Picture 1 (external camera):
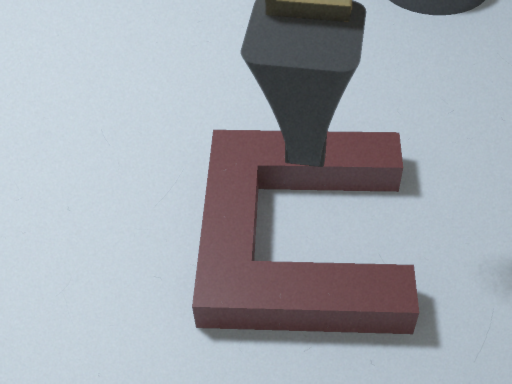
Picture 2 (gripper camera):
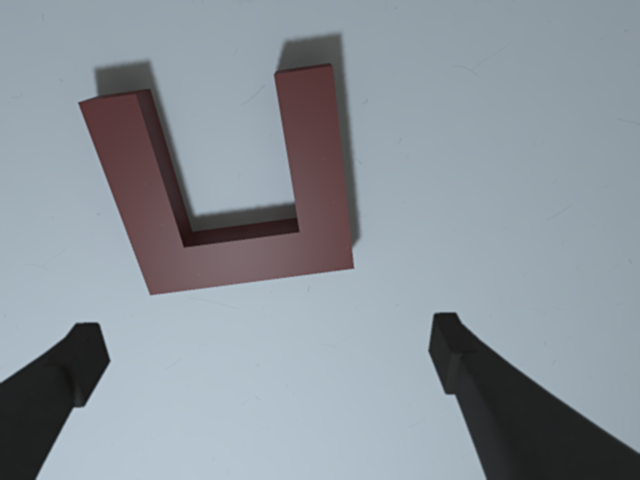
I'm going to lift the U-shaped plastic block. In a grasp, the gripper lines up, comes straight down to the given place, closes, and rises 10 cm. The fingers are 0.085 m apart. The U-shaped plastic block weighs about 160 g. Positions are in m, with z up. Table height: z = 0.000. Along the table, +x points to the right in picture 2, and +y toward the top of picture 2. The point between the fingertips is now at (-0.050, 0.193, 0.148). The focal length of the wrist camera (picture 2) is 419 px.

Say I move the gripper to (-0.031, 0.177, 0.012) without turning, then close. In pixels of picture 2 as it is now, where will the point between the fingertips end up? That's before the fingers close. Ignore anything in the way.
(320, 201)

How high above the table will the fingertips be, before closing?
0.012 m

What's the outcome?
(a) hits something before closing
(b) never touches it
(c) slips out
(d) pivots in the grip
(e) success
e

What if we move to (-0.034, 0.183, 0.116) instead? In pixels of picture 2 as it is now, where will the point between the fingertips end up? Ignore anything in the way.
(324, 296)

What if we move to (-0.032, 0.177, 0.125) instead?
(332, 325)
